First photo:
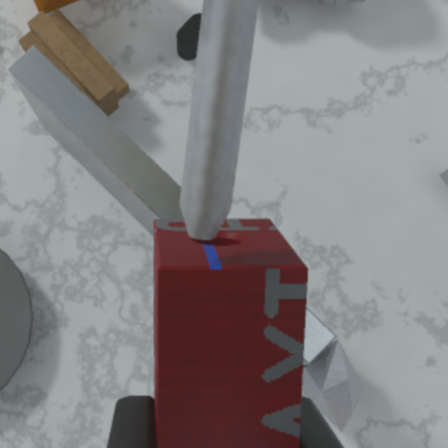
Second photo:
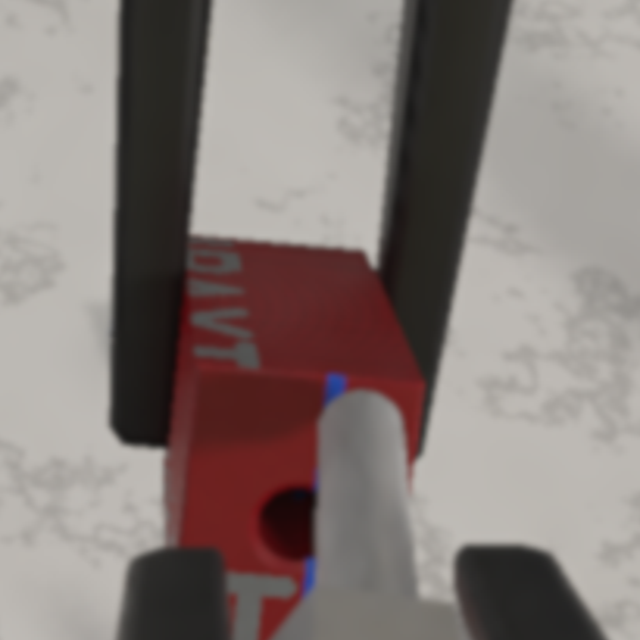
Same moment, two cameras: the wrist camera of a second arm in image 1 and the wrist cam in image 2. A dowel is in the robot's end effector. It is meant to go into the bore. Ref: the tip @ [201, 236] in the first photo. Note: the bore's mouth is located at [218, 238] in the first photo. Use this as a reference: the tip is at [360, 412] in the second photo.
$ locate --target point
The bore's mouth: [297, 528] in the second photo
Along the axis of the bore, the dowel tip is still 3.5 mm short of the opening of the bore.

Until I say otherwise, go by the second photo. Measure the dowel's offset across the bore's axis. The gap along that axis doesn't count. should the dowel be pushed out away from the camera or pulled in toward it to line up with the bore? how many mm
pushed out away from the camera, 10.1 mm
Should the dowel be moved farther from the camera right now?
Yes
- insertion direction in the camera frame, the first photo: [0.01, 0.97, 0.24]
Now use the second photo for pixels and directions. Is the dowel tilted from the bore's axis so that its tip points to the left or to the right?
right
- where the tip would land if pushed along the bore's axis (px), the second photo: [355, 396]
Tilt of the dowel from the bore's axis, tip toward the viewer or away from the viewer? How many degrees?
away, 2°
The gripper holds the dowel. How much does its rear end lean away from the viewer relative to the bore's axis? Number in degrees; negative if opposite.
-2
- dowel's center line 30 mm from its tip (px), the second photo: [366, 578]
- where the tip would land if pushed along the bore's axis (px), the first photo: [201, 262]
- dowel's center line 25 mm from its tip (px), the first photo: [226, 35]
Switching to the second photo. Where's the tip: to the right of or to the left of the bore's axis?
right
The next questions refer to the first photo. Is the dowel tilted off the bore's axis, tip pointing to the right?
no
